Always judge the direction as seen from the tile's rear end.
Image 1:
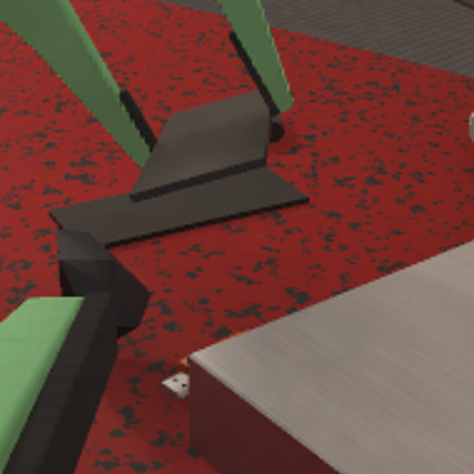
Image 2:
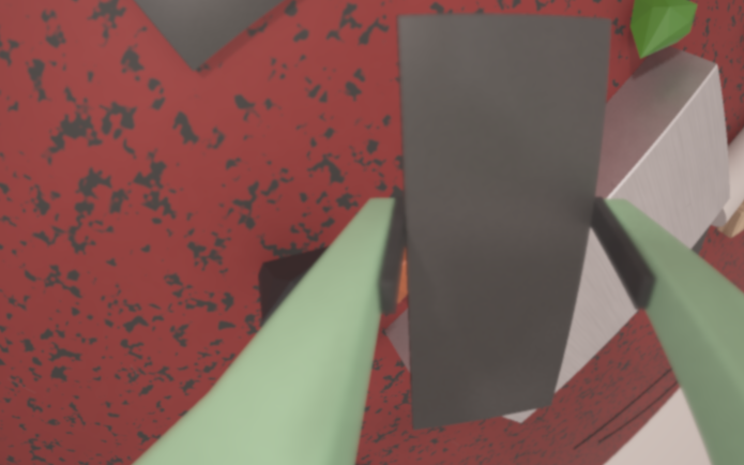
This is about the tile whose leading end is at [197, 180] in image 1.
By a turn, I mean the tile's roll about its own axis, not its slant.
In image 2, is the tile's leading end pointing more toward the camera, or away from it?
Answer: Away

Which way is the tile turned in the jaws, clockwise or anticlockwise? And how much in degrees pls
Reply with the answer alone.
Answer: Anticlockwise, 12°

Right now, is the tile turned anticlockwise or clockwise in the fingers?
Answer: Anticlockwise
